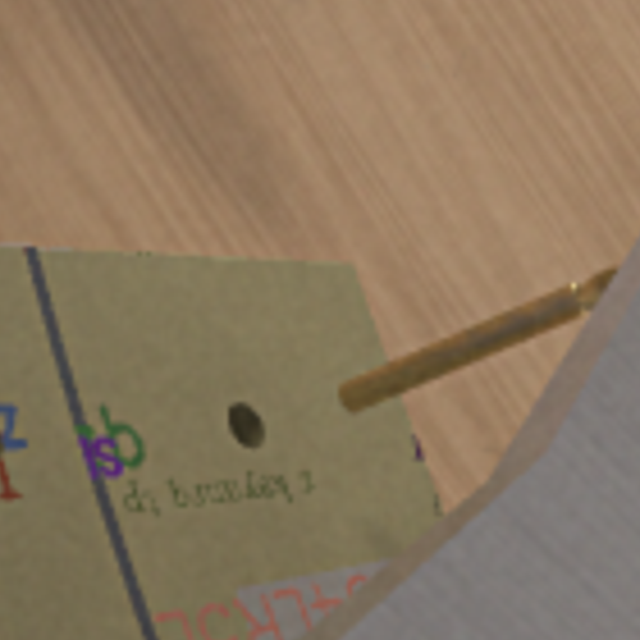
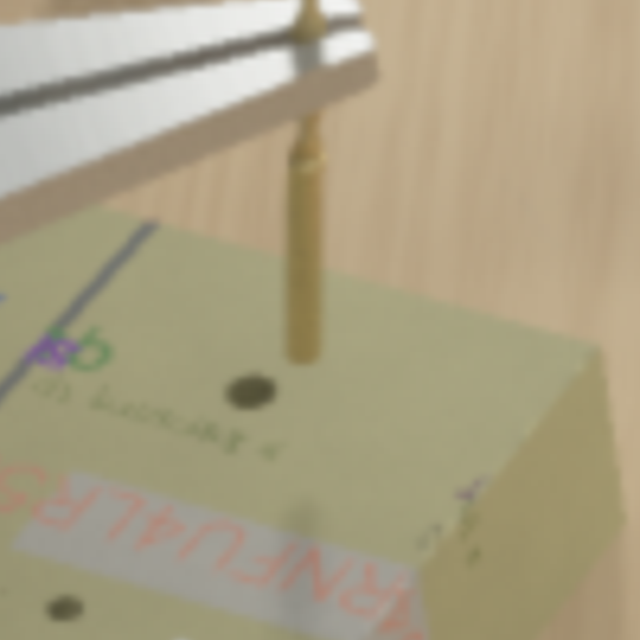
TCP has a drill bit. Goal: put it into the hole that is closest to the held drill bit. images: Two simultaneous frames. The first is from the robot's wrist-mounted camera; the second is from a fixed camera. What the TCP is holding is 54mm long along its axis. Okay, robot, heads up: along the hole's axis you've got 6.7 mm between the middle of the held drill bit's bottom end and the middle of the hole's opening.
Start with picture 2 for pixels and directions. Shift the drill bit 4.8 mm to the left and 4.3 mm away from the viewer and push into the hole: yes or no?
No. Tilt the drill bit's tail end 7° to the left and 9° away from the viewer, pivoting on its leading end. Then make that move, and guide it straight in.
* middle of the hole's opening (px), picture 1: (246, 425)
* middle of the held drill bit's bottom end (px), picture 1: (346, 399)
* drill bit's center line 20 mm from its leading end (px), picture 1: (538, 316)
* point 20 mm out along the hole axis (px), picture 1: (404, 331)
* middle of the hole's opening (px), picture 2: (250, 392)
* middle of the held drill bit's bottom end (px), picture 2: (303, 354)
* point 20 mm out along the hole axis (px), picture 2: (215, 208)
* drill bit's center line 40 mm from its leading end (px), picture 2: (307, 18)
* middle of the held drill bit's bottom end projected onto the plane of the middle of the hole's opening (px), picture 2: (314, 415)
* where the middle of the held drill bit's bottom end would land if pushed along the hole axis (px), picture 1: (296, 428)
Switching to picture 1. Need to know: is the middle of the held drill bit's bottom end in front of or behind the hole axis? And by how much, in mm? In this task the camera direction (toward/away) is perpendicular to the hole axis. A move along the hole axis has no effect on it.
behind, 6.0 mm
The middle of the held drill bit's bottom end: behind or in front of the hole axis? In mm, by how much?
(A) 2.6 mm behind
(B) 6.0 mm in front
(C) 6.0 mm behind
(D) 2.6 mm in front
C
